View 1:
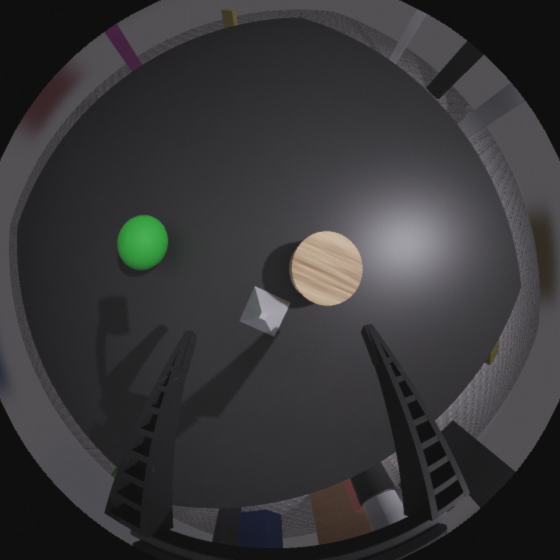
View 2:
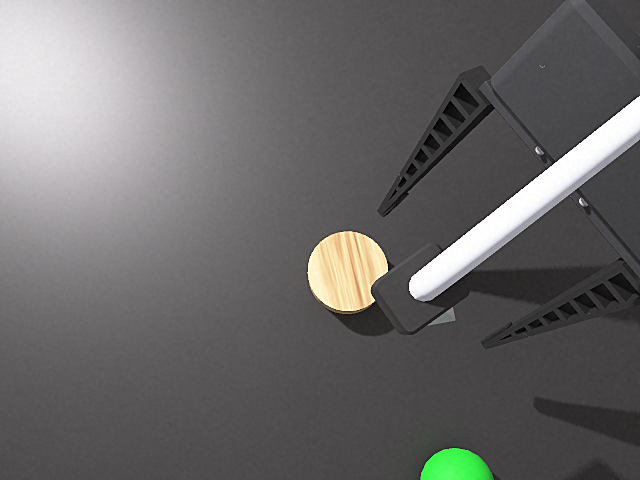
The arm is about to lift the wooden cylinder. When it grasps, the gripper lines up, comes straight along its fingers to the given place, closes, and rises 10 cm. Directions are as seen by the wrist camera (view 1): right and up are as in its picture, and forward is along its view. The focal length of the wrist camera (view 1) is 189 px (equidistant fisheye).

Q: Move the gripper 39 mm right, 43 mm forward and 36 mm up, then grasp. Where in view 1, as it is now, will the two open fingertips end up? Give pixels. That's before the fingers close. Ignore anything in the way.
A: [264, 276] and [382, 273]

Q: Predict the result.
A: It's held firmly, and lifts cleanly.
